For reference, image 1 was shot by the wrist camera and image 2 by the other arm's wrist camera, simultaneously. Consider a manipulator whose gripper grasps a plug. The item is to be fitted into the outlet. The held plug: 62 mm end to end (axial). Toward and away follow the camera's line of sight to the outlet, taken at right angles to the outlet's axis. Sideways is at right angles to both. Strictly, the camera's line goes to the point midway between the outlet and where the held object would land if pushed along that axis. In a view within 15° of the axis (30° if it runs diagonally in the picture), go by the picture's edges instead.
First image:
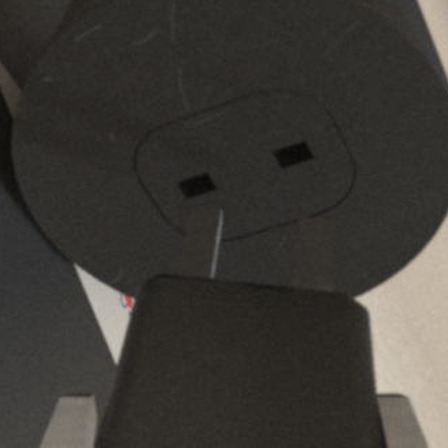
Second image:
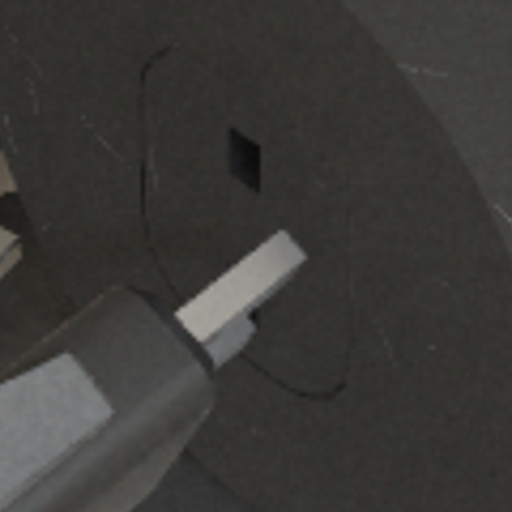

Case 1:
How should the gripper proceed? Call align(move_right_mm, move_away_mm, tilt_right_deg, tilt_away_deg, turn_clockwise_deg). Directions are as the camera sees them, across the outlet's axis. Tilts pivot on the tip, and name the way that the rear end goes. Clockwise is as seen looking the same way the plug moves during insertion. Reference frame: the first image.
align(-3.4, -7.6, 5, -3, -25)
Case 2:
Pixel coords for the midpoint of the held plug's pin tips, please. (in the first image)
[260, 217]
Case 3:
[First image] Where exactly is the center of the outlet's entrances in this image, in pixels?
[244, 170]
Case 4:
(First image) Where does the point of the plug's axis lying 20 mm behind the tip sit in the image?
[251, 315]
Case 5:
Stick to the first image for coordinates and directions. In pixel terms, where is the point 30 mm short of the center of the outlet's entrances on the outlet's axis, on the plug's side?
[240, 312]
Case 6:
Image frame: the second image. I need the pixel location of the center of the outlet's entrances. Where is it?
[243, 229]
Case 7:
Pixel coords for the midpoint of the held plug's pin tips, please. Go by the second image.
[264, 288]
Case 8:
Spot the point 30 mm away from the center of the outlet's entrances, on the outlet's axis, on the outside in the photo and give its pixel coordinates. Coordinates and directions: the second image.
[42, 366]
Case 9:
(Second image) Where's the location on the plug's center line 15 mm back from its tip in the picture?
[166, 367]
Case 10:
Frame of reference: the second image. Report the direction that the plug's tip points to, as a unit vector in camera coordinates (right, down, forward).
[0.66, -0.53, 0.53]
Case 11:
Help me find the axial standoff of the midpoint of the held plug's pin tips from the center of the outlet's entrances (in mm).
4.8
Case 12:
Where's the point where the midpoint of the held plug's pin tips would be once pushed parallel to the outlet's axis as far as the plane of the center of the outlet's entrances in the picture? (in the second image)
[294, 267]
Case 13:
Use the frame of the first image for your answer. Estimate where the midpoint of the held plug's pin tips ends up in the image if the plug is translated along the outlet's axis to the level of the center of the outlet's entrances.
[259, 198]
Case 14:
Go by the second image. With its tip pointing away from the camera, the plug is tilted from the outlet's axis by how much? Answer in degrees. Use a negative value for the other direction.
-4
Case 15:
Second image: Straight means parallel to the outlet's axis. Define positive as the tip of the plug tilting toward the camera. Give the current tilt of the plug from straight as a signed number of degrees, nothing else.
4
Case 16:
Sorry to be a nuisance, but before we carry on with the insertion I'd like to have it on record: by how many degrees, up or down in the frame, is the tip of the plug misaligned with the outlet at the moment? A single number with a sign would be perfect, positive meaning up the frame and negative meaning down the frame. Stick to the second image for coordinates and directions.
+3°
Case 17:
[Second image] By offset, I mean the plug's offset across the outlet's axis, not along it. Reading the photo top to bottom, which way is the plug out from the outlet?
Toward the bottom
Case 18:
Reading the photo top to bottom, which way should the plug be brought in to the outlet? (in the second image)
Toward the top
